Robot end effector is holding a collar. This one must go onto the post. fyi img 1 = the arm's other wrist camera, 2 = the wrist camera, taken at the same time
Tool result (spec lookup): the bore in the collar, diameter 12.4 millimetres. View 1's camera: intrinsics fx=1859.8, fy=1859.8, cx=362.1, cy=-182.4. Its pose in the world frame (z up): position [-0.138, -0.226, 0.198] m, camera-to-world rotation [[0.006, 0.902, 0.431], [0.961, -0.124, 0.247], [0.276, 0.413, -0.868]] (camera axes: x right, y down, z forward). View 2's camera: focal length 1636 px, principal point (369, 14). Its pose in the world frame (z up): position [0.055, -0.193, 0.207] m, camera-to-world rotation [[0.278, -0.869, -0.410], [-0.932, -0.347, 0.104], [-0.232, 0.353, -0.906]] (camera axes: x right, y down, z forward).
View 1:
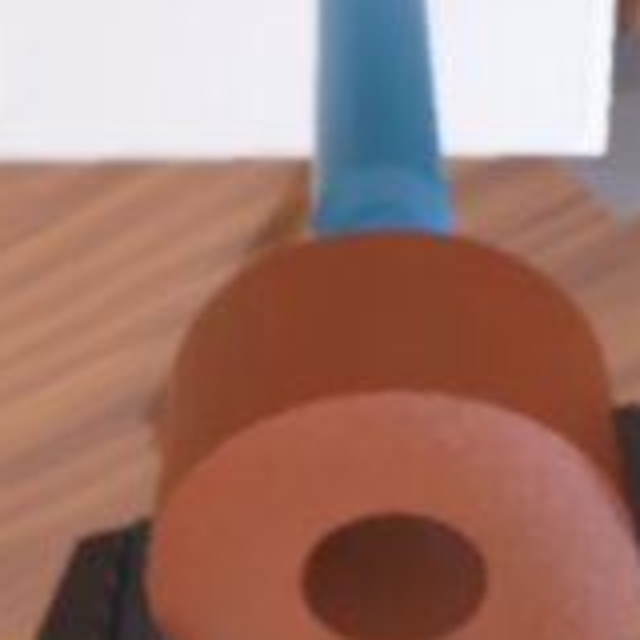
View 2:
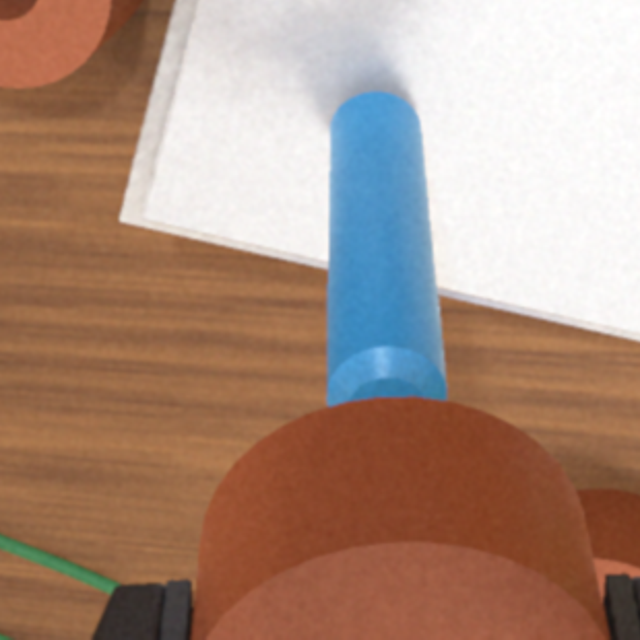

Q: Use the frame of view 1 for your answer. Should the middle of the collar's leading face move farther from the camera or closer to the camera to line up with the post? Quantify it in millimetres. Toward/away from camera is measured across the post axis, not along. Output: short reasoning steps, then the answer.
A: View 1: leading end at (389, 402), post at (381, 238)
View 2: leading end at (393, 548), post at (387, 409)
Let g be the gap along the axis, d the offset away from view 1's camera, and s the offset to the right in view 1
s ≈ 0.1 mm
In view 1 it looks 11.8 mm out along the axis: 0.62 g + 0.78 d = 11.8
In view 2 it looks 11.4 mm out along the axis: 0.63 g - 0.74 d - 0.22 s = 11.4
Solving: g = 18.6 mm, d = 0.4 mm
Answer: Closer, 0.4 mm

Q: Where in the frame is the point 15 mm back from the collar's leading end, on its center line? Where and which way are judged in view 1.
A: (393, 563)

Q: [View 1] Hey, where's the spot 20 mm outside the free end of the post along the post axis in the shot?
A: (388, 412)

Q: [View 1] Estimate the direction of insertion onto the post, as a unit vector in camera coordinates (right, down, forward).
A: [-0.02, -0.43, 0.90]

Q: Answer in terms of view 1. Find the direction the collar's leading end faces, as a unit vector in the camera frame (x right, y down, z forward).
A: [-0.01, -0.43, 0.90]

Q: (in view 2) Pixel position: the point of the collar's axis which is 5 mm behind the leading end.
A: (396, 592)

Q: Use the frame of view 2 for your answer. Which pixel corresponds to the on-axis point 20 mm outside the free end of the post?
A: (394, 564)

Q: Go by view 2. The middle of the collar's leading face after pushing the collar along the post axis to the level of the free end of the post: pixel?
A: (387, 406)

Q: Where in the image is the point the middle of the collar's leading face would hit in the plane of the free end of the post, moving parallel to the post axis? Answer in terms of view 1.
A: (382, 241)
